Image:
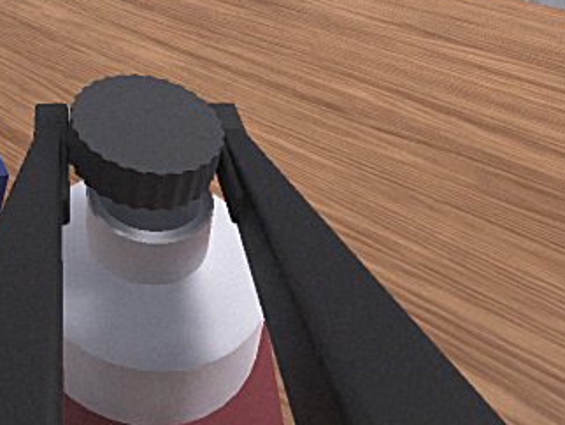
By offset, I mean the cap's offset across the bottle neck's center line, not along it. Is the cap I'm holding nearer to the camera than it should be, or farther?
It's farther than it should be.
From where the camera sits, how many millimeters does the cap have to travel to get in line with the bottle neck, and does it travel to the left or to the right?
3.2 mm, to the right
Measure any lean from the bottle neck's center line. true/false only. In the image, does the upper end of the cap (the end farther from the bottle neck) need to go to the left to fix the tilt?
true
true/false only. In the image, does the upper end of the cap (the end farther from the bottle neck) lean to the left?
false
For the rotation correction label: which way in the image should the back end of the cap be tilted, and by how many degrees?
Left, 6°
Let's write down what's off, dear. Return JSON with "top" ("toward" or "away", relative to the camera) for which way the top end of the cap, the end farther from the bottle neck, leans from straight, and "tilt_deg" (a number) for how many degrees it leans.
{"top": "toward", "tilt_deg": 2}
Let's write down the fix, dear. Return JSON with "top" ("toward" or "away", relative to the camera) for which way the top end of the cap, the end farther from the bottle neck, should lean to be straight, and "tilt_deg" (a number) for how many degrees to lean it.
{"top": "away", "tilt_deg": 2}
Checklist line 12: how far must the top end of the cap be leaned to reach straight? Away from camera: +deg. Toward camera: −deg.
2°
